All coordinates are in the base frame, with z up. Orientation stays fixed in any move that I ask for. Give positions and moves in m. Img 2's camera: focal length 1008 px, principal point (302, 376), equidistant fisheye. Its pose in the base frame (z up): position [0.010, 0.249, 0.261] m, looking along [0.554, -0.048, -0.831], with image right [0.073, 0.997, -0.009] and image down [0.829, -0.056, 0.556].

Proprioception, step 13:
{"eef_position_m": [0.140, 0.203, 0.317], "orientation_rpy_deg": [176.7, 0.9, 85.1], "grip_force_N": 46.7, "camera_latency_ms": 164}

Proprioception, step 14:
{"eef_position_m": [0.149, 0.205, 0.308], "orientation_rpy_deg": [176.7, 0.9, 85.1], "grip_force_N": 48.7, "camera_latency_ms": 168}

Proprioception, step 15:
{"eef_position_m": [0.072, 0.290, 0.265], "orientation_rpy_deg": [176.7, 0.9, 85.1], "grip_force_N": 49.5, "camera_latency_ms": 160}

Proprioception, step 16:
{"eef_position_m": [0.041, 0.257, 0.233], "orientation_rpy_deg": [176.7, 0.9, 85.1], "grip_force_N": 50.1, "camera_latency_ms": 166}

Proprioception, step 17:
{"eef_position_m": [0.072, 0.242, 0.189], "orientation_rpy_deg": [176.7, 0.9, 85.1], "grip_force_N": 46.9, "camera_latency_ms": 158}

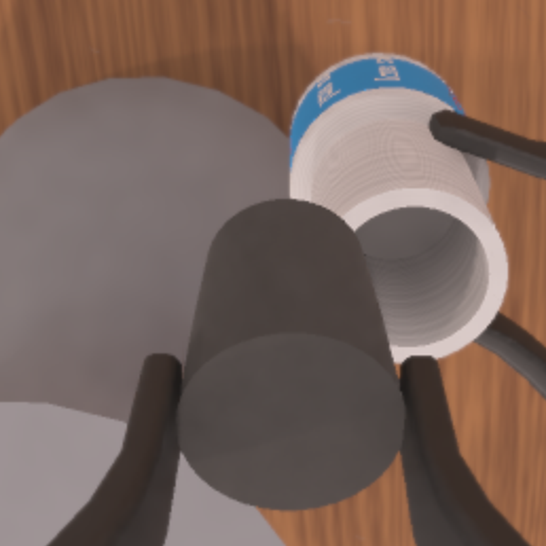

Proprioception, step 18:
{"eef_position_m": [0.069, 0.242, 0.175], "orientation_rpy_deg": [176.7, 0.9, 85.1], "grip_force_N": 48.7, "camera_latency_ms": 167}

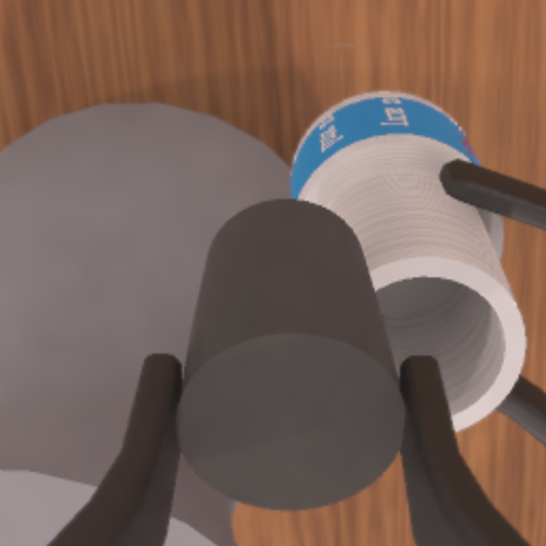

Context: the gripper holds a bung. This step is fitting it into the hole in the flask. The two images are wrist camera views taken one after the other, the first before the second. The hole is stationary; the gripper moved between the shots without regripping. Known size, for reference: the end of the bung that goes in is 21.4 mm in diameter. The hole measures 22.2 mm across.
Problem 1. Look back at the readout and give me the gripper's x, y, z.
[0.069, 0.242, 0.175]

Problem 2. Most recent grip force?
48.7 N

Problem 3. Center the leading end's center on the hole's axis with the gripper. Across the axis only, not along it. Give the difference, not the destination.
[0.014, 0.017, 0.000]
